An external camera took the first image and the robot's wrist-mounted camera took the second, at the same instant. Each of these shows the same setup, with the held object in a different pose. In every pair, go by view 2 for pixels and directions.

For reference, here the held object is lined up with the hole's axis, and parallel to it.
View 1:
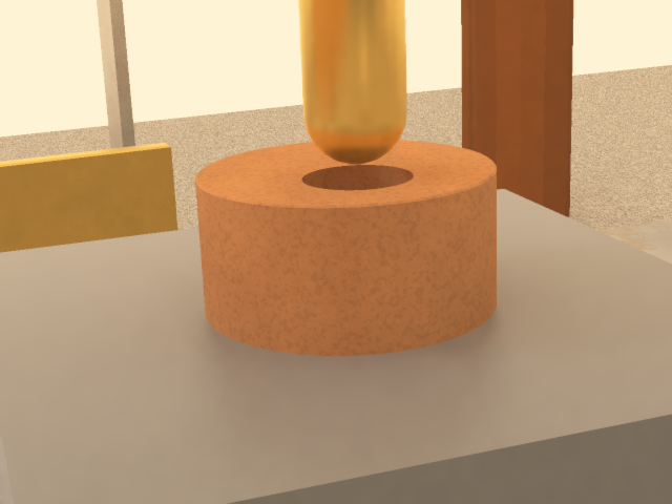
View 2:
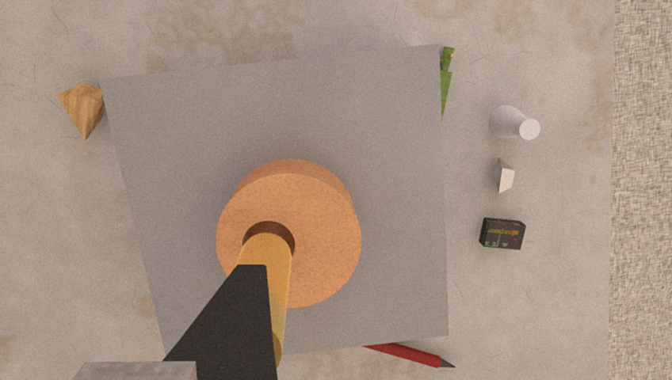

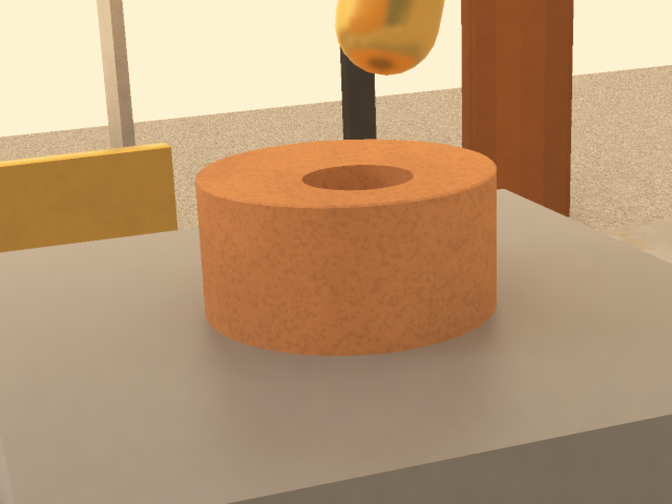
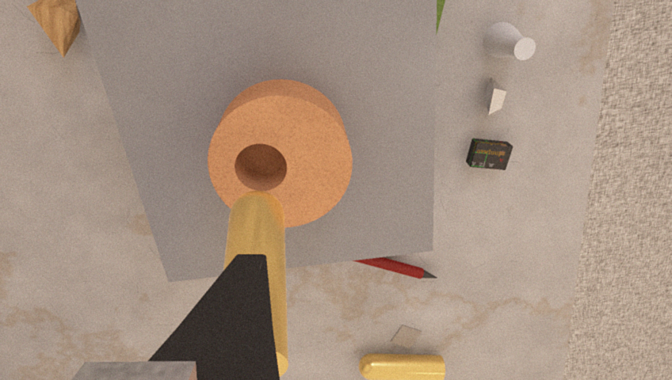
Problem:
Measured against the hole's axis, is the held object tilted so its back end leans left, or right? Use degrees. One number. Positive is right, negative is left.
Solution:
+5
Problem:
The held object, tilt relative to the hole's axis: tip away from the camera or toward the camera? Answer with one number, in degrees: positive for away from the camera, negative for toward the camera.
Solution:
-13
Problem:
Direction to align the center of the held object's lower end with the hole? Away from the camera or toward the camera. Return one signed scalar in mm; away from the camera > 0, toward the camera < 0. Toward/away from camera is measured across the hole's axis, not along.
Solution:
-5
